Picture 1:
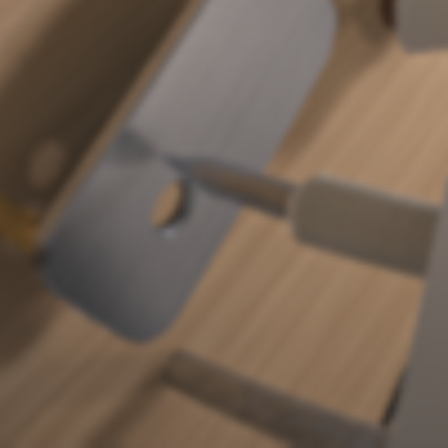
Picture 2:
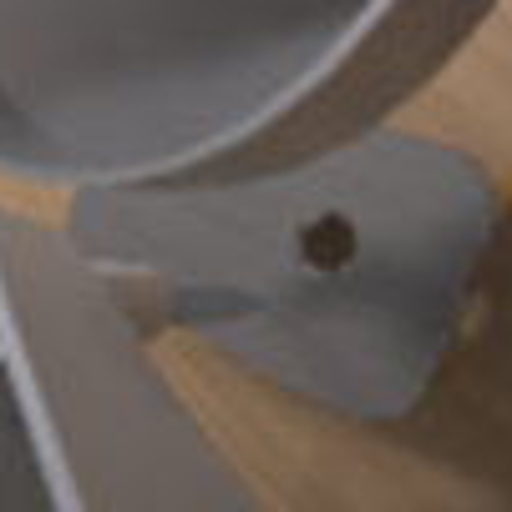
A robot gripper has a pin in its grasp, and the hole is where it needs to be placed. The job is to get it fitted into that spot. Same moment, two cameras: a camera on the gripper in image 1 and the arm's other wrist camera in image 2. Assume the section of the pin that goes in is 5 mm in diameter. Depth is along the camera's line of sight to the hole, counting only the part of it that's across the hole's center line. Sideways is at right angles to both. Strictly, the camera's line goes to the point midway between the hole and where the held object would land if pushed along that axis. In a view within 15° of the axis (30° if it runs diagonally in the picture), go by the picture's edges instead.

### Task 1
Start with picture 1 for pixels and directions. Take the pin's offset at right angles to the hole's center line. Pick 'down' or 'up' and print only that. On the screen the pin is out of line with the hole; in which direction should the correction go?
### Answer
down
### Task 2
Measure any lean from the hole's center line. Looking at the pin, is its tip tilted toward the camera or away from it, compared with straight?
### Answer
toward
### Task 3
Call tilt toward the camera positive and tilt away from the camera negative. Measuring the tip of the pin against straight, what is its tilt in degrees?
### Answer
+1.8°
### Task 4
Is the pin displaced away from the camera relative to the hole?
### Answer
No
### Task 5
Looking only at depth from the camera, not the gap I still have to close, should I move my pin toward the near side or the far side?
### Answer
Toward the far side.
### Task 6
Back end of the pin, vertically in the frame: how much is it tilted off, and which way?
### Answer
2.7°, up
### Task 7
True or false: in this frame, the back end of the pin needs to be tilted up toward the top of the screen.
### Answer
False
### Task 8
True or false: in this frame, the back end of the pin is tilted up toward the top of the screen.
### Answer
True
